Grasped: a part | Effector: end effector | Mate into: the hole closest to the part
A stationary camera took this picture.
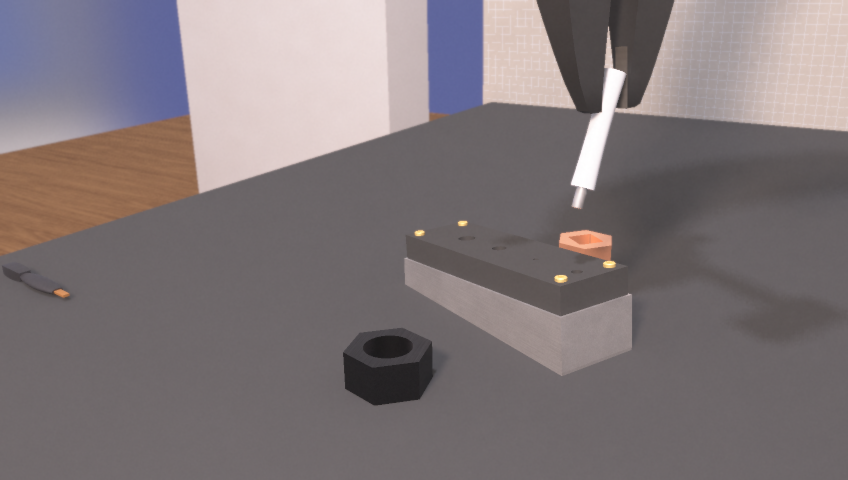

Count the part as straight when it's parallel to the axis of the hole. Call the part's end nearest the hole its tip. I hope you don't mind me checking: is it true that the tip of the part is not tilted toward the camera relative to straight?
No

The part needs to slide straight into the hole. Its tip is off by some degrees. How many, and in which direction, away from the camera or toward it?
15 degrees, toward the camera.

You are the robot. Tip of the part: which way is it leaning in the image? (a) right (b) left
b

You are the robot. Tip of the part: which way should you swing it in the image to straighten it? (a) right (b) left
a
